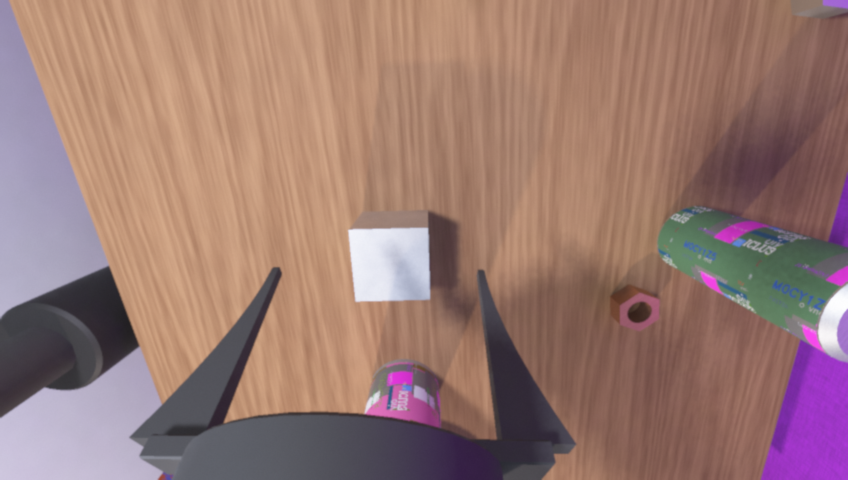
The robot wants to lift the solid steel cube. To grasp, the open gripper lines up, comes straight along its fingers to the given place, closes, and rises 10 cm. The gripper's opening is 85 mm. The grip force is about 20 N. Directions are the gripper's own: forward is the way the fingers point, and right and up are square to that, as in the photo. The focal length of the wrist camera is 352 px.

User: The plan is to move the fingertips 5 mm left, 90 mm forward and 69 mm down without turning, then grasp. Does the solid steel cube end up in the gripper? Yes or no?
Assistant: Yes

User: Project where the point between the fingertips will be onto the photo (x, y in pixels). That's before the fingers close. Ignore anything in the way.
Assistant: (392, 244)

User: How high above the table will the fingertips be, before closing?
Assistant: 29 mm
